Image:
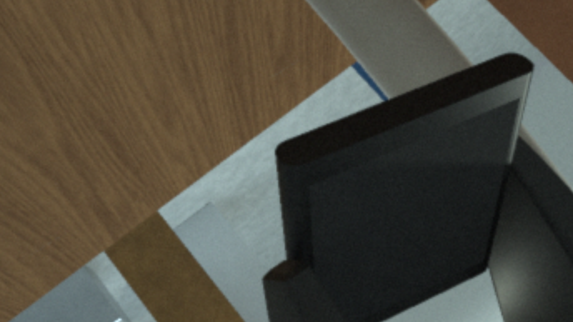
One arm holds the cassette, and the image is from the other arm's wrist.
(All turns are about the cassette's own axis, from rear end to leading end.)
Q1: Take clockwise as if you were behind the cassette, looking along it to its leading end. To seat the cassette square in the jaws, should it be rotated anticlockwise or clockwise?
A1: clockwise

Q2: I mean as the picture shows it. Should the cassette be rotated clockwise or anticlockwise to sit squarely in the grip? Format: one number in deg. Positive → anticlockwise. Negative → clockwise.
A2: 12.6
